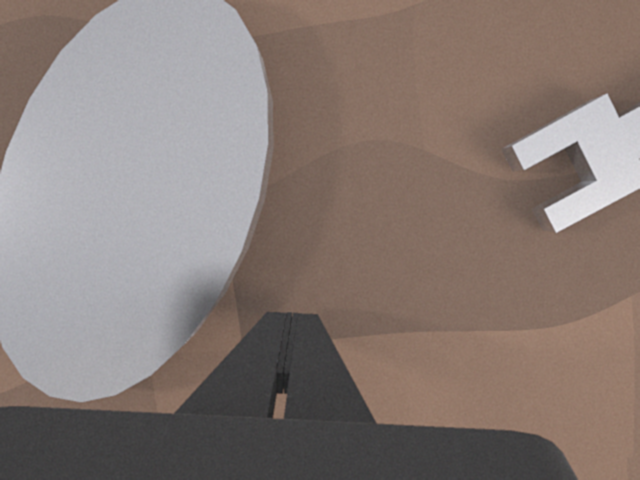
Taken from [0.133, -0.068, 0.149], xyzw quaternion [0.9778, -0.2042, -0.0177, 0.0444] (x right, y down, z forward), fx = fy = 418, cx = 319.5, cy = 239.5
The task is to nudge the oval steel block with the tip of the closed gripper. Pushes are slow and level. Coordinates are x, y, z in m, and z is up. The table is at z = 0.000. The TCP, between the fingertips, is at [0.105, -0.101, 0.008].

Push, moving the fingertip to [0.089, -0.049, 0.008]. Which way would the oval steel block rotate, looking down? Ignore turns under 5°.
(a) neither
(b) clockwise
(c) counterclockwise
c

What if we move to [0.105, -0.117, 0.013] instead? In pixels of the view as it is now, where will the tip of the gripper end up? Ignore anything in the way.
[309, 366]

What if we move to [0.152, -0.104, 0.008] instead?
[420, 276]
